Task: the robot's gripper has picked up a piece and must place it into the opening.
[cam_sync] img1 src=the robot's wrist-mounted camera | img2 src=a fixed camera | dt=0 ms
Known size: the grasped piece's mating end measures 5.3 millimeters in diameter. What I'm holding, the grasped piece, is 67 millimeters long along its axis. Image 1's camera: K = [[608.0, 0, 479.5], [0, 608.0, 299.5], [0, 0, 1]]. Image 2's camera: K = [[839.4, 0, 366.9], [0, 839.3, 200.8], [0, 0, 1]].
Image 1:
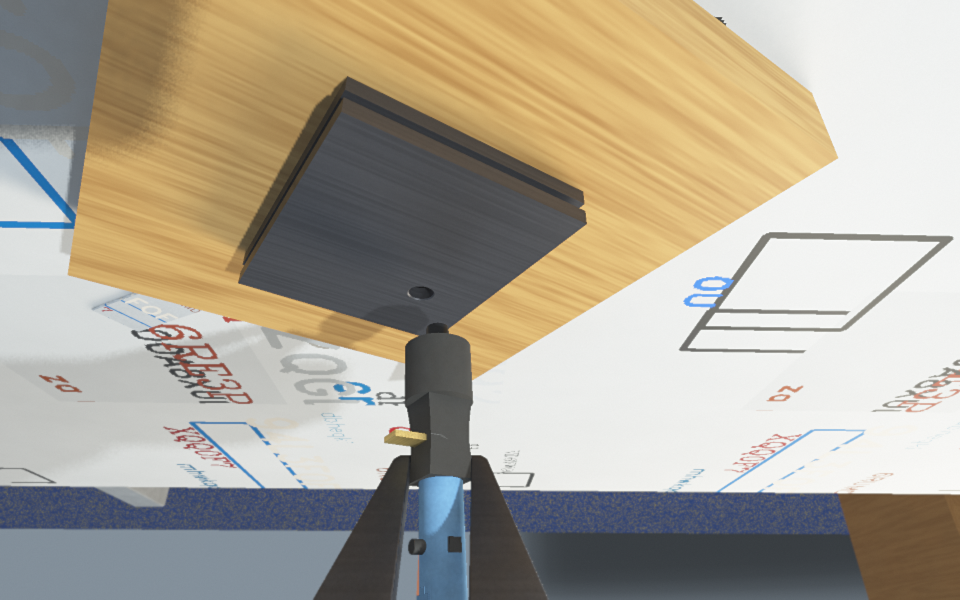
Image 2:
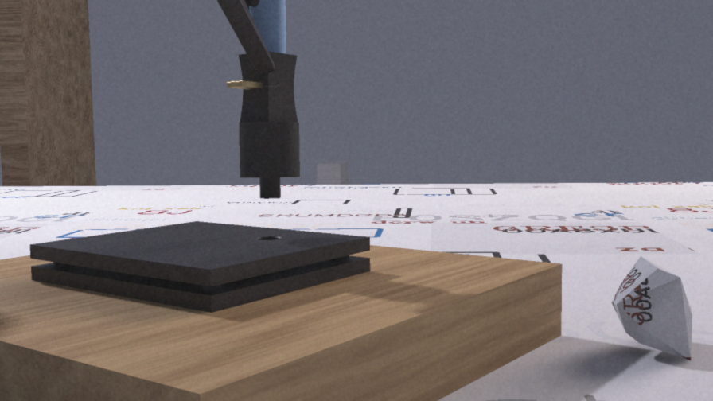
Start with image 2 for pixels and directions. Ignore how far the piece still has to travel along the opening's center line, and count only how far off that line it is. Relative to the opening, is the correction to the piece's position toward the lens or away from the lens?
Toward the lens

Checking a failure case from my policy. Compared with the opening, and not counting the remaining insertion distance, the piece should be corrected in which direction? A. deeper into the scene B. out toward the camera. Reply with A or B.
B

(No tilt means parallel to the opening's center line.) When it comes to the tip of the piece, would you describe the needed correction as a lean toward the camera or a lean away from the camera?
Away

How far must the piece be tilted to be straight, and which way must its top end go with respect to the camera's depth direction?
3.1 degrees, top end toward the camera

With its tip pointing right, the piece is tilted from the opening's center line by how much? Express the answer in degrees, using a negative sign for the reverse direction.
-0.5
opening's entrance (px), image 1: (420, 293)
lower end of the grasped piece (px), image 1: (437, 327)
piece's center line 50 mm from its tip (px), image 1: (442, 555)
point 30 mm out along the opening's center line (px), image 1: (414, 410)
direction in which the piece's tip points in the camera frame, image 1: [-0.06, -0.86, 0.51]
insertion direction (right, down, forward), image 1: [0.00, -0.86, 0.51]
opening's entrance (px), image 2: (269, 238)
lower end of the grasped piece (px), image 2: (270, 198)
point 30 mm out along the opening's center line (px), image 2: (266, 117)
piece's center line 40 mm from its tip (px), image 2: (267, 38)
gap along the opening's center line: 9.6 mm
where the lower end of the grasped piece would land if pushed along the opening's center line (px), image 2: (271, 235)
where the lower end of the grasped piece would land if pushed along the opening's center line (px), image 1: (438, 293)
